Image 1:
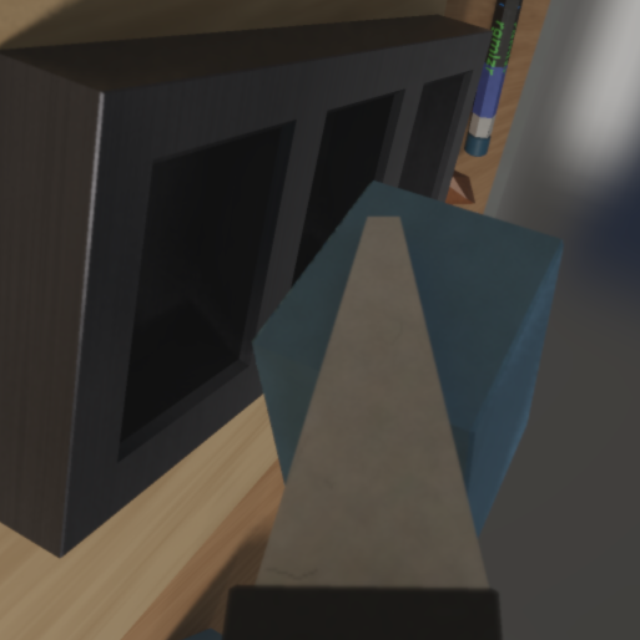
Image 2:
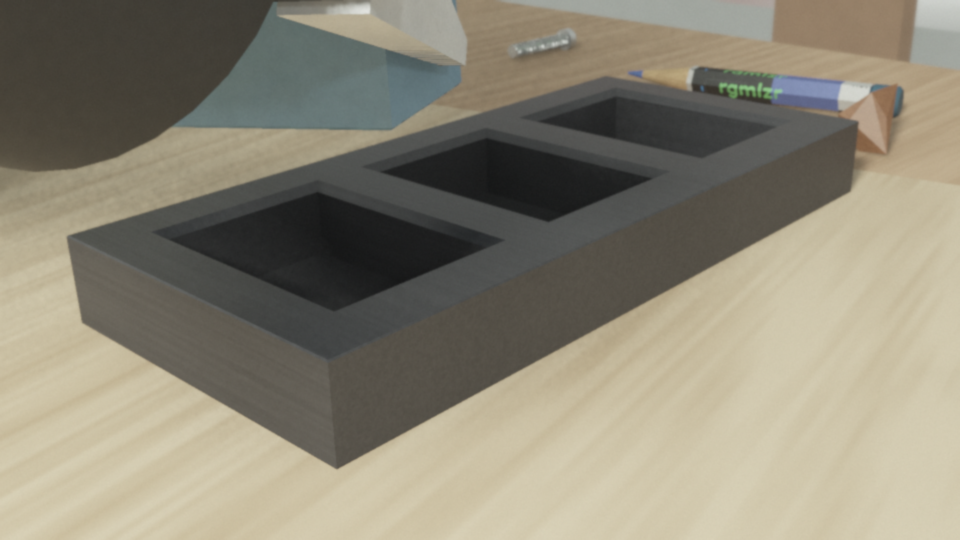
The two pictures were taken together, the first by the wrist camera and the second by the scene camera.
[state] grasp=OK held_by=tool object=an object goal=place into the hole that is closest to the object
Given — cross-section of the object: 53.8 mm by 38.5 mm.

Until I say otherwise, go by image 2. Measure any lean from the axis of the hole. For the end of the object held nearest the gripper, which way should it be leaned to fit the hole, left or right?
right

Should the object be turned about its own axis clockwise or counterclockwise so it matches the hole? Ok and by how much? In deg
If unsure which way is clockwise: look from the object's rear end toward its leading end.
Clockwise, 26.4 degrees

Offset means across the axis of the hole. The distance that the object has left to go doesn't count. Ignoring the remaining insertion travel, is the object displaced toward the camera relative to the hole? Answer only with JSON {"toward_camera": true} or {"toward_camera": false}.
{"toward_camera": true}

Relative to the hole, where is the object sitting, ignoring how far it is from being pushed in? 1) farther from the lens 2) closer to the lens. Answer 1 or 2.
2

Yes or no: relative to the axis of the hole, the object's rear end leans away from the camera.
Yes
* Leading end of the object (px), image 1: (327, 355)
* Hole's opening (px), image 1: (211, 283)
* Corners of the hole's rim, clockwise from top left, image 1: (159, 168), (290, 129), (246, 362), (125, 449)
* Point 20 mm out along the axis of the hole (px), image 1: (298, 322)
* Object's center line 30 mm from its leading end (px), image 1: (482, 417)
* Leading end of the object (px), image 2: (299, 105)
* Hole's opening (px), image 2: (324, 236)
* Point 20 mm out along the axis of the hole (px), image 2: (317, 143)
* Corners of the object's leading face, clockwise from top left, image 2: (128, 126), (227, 84), (458, 85), (390, 130)
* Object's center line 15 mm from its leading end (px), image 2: (290, 27)
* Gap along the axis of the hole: 29 mm
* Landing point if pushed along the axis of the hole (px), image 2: (311, 243)
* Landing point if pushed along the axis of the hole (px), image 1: (196, 296)

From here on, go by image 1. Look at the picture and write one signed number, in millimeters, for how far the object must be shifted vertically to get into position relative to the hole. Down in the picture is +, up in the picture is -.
-3 mm
